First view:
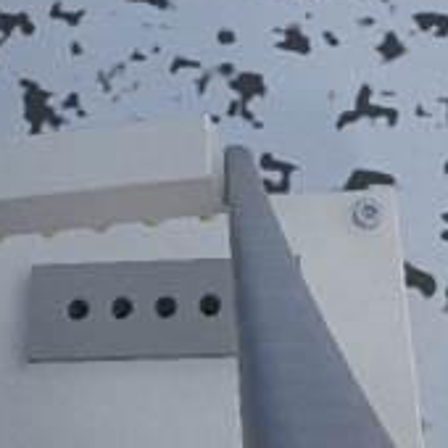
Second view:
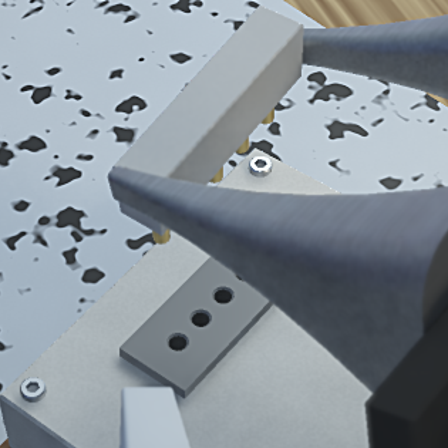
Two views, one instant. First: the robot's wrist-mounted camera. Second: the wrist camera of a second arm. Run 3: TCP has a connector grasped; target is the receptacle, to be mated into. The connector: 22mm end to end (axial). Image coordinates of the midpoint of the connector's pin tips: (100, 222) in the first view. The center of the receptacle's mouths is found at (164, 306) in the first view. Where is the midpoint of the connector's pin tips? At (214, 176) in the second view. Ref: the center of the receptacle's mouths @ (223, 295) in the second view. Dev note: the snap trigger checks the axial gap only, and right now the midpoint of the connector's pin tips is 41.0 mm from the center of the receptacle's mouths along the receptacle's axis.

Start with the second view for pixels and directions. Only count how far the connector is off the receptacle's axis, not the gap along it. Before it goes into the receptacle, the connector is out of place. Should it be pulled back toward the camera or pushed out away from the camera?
Pushed out
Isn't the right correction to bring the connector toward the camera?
No
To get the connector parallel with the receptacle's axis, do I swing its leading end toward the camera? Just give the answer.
Yes
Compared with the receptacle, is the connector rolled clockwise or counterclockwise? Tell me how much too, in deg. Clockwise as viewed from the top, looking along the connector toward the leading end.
Counterclockwise, 1°
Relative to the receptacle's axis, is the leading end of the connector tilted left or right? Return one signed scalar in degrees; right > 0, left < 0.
4
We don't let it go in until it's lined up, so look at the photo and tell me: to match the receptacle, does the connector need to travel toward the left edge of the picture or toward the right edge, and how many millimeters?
Toward the right edge, 3 mm
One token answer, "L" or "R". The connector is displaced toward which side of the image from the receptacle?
L
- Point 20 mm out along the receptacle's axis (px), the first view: (153, 268)
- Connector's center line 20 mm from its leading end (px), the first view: (57, 166)
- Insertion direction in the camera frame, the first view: [0.09, 0.45, 0.89]
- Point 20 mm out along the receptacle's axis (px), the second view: (227, 233)
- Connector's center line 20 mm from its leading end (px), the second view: (209, 100)
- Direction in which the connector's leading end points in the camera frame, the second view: [0.16, 0.42, 0.89]
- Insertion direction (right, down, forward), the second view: [0.07, 0.52, 0.85]
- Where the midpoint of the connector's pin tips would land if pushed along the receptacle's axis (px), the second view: (207, 312)
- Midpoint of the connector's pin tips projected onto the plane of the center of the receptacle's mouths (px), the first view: (132, 308)
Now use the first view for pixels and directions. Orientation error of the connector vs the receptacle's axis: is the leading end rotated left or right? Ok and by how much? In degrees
Right, 8°
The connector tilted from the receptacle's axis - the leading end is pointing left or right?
Right
